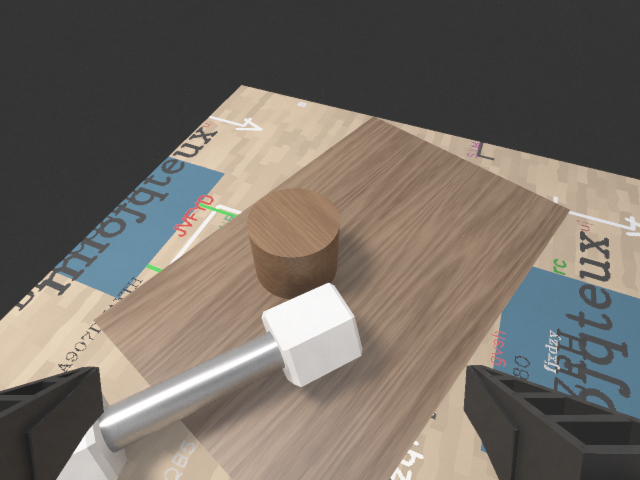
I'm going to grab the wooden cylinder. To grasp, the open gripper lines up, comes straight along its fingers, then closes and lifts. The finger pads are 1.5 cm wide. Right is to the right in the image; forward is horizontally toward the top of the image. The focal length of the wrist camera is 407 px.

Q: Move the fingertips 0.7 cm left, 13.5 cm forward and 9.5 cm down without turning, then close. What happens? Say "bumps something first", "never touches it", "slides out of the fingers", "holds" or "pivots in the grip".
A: holds

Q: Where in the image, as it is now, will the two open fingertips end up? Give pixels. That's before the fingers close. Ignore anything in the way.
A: (215, 240) and (371, 240)

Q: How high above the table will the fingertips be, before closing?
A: 4.5 cm

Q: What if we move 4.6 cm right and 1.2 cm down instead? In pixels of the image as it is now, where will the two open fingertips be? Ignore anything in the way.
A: (262, 402) and (598, 400)

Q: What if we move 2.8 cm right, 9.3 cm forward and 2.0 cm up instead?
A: (230, 138) and (496, 138)
